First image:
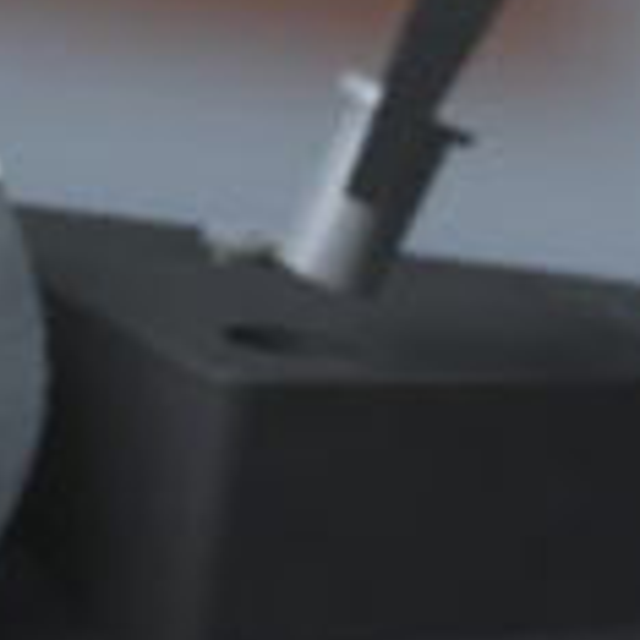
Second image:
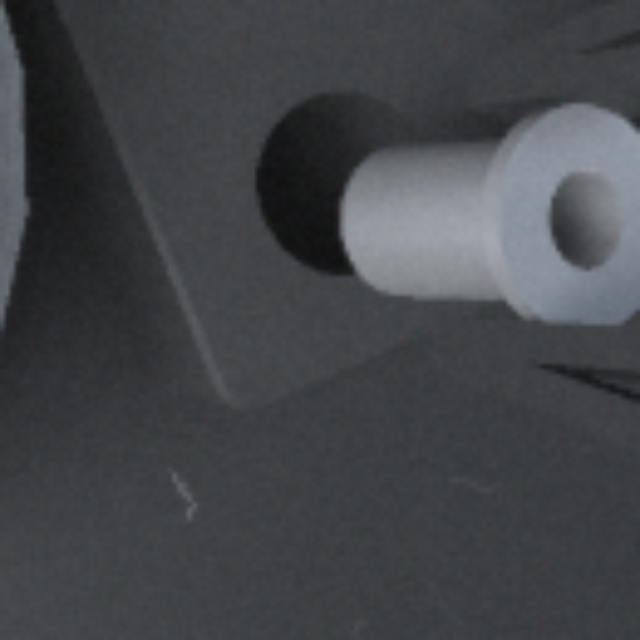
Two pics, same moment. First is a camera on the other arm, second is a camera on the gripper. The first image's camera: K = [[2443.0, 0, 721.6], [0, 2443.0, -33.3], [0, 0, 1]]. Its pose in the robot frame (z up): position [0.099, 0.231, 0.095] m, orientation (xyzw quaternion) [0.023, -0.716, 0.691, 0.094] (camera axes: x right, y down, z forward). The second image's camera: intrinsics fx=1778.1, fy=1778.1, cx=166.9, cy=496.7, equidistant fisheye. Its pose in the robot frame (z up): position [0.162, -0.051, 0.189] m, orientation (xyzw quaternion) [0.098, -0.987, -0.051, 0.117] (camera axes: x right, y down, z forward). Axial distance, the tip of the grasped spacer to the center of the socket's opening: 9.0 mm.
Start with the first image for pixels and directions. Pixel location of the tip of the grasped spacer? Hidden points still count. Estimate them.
[326, 277]
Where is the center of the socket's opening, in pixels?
[292, 341]
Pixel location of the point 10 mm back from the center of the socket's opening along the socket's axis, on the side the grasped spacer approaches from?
[305, 261]
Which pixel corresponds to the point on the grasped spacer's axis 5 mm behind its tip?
[344, 239]
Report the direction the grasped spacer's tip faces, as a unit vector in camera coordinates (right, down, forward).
[-0.44, 0.90, -0.05]
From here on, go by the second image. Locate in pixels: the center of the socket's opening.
[346, 183]
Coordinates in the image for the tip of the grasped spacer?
[403, 220]
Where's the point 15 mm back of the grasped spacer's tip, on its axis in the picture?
[515, 219]
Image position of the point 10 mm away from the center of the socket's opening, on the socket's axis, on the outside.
[382, 178]
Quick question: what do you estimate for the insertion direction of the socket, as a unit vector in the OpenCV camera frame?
[-0.22, -0.12, 0.97]
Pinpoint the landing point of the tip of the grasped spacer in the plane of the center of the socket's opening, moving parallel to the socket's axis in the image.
[369, 222]
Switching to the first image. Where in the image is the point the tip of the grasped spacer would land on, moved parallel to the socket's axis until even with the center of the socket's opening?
[314, 350]
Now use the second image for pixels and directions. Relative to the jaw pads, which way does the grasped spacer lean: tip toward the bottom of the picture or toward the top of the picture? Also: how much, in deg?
0°
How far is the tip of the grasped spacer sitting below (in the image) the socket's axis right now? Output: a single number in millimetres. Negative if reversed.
+3.8
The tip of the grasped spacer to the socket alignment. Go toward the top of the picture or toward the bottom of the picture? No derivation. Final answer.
up
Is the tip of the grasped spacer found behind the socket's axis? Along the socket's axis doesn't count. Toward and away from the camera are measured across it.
yes
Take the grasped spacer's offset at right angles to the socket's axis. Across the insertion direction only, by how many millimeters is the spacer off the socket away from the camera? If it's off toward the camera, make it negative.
+1.8 mm
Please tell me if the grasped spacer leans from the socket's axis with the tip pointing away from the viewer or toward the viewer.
toward
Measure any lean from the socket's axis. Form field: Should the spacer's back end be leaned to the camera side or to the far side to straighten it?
The back end should be leaned 17° to the camera side.
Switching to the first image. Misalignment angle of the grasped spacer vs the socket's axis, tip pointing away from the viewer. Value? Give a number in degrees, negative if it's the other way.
-2
